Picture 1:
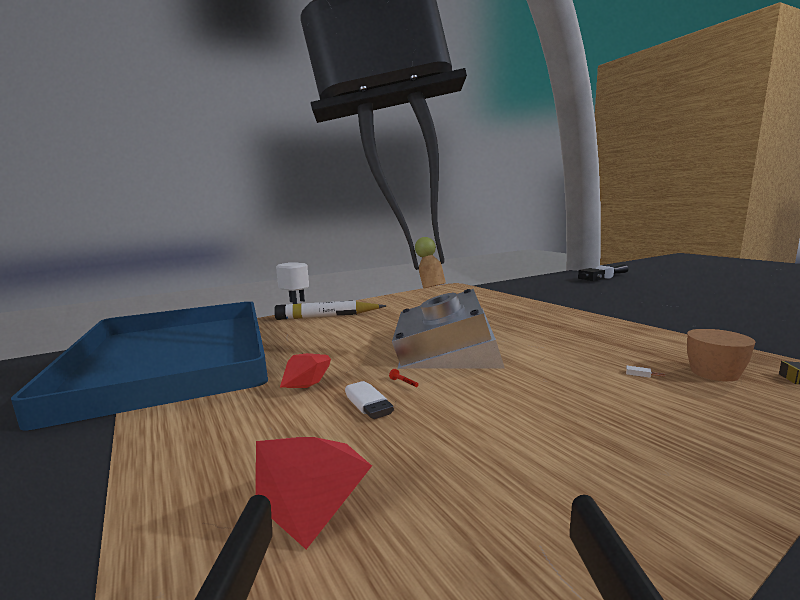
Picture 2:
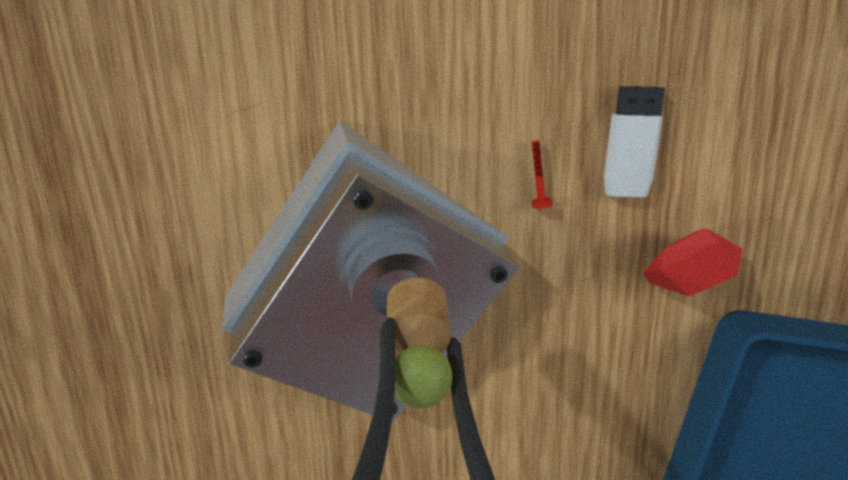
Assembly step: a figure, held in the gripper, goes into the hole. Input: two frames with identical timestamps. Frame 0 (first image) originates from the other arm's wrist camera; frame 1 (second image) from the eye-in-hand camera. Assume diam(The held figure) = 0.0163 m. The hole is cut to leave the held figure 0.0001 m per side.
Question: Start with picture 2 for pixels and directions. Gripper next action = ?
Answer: Tilt the figure's rear end 12° to the right and 4° nearer to the camera, pivoting on its leading end. Shift the figure 4.3 mm to the left and 4.6 mm further from the camera. Then guide it straight in.
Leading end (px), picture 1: (434, 285)
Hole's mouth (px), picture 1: (438, 299)
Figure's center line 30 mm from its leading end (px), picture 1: (424, 243)
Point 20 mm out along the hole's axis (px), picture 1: (429, 273)
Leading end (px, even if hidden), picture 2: (416, 299)
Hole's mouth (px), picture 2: (398, 293)
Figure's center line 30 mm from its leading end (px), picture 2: (421, 384)
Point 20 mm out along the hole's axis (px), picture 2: (412, 335)
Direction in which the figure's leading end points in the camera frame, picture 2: [-0.05, -0.58, 0.81]
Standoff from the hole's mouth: 11.9 mm
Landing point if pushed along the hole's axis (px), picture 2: (407, 276)
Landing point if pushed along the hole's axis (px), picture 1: (439, 301)

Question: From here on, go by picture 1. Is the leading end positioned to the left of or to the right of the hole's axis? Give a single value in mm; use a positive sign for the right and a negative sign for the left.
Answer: 0.5
